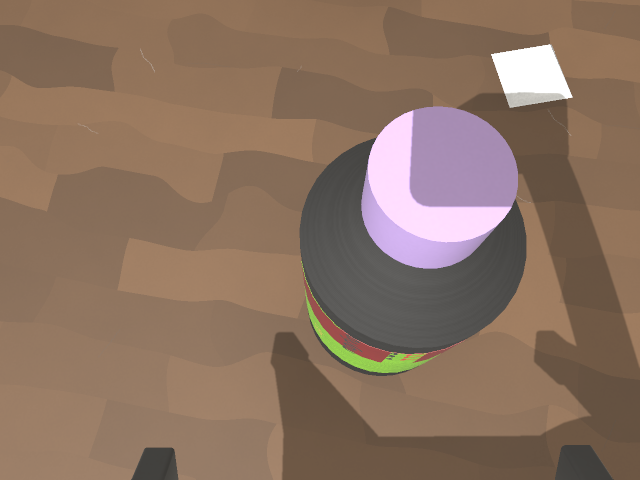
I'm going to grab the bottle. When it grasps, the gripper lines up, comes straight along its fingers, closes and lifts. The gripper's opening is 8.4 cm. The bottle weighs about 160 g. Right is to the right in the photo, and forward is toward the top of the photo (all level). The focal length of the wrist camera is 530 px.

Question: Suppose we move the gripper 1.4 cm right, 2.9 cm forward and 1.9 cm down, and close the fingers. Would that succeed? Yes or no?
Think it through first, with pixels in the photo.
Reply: Open fingertips: (256, 345) and (563, 343)
Their height above the table: 5.9 cm
Way in: clear.
The fingers overlap it by 1.0 cm from their tips.
They only catch its edge, so the first finger pushes it aside.
Answer: No
